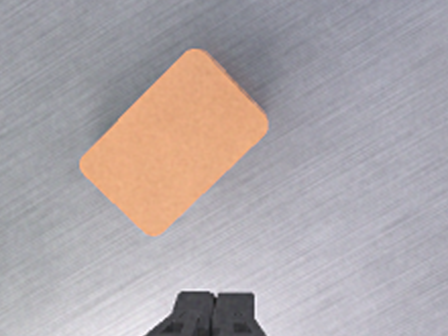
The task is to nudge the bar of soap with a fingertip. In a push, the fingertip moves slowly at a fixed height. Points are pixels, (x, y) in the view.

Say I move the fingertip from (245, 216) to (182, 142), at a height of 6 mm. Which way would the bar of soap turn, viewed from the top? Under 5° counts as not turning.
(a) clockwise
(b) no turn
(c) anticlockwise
b
